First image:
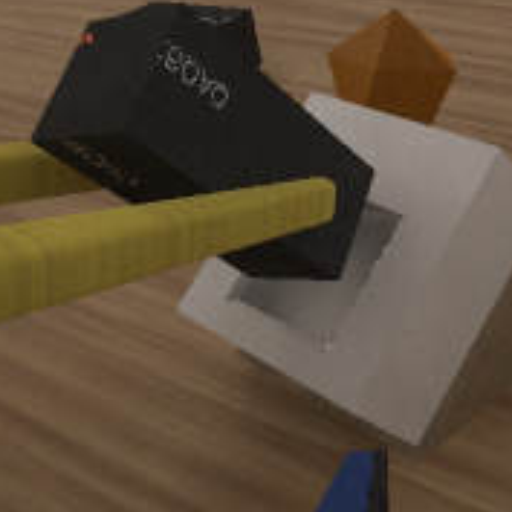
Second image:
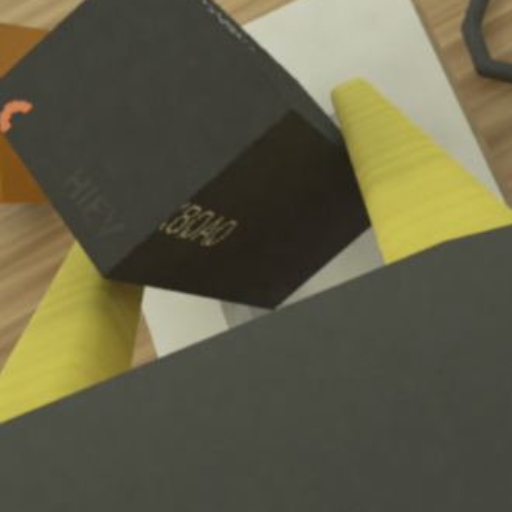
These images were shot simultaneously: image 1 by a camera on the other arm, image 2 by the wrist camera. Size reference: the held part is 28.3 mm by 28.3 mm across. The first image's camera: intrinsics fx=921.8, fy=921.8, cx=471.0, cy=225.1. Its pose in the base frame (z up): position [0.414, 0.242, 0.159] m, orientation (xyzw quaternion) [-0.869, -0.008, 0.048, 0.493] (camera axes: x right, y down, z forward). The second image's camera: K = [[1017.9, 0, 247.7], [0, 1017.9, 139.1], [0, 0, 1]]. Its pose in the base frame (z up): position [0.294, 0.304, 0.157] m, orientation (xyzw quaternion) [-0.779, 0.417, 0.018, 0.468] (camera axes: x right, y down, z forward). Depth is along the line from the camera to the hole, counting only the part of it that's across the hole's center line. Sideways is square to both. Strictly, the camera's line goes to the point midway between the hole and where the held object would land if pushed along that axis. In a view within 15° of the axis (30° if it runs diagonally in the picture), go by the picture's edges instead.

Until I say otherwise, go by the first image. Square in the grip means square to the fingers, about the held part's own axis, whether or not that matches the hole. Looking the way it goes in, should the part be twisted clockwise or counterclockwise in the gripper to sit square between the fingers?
It should be twisted clockwise in the gripper.
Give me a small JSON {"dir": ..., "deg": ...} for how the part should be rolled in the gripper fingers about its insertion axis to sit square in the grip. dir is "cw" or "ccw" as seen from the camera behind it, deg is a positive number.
{"dir": "cw", "deg": 17}
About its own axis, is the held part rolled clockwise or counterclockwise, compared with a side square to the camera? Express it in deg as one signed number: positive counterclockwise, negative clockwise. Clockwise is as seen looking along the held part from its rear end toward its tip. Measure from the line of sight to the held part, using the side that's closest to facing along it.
26
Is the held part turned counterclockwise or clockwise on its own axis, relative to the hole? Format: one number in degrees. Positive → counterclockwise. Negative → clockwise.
17
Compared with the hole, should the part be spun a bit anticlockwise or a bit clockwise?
clockwise
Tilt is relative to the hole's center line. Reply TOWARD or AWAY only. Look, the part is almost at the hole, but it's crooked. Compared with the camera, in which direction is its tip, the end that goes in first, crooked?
TOWARD
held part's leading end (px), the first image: (312, 225)
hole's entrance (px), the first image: (311, 259)
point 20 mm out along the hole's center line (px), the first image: (260, 222)
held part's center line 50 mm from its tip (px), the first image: (156, 110)
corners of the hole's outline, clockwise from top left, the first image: (302, 184), (394, 220), (322, 344), (233, 296)
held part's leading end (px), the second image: (286, 193)
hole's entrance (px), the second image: (305, 235)
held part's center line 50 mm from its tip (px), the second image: (171, 128)
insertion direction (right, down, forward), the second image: [0.27, 0.24, 0.93]
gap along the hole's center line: 6 mm
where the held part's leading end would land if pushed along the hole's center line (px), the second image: (294, 199)
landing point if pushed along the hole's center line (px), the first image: (327, 236)
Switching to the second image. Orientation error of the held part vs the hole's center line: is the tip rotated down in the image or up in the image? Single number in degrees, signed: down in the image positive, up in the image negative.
-1
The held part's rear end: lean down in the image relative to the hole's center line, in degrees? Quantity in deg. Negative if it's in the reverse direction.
1
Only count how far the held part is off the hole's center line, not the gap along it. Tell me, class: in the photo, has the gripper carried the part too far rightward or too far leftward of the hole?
It has carried it too far leftward.
